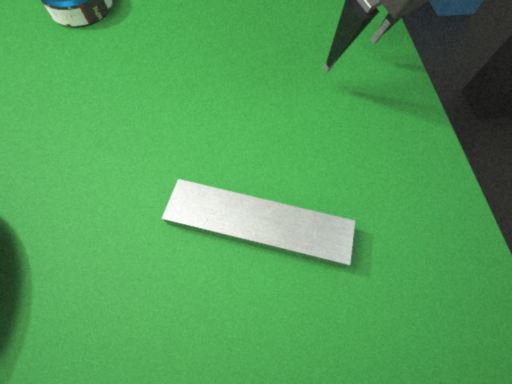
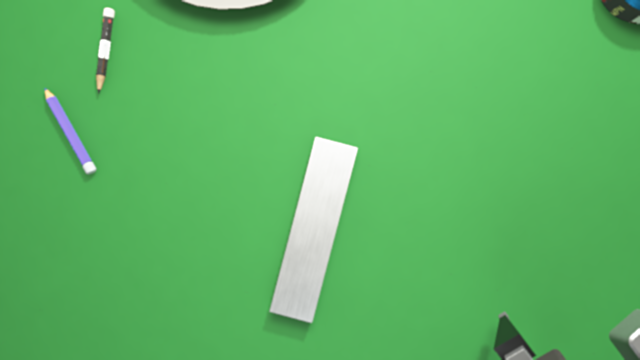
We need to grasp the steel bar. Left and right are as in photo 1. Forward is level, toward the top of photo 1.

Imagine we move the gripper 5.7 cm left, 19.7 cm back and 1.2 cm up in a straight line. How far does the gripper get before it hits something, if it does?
All the way
